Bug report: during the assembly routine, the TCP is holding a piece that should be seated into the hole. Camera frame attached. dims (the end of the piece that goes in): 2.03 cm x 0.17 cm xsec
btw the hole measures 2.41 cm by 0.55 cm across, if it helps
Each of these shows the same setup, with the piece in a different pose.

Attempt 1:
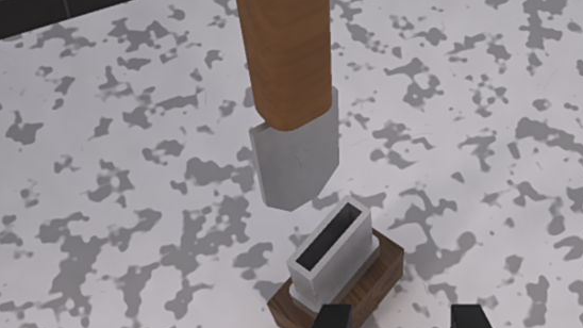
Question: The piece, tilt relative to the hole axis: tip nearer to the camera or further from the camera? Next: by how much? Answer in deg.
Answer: 3° nearer
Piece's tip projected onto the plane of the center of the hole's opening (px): [316, 254]

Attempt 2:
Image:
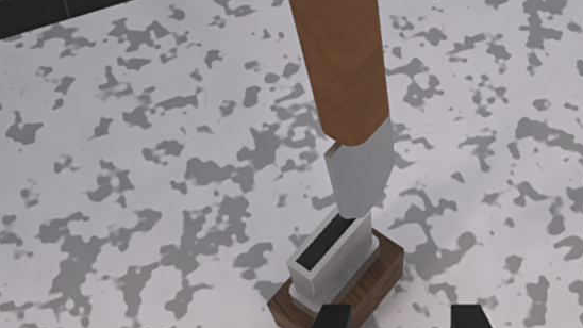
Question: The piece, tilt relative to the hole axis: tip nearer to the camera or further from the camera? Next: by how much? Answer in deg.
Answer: 3° nearer
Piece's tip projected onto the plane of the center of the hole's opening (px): [372, 240]
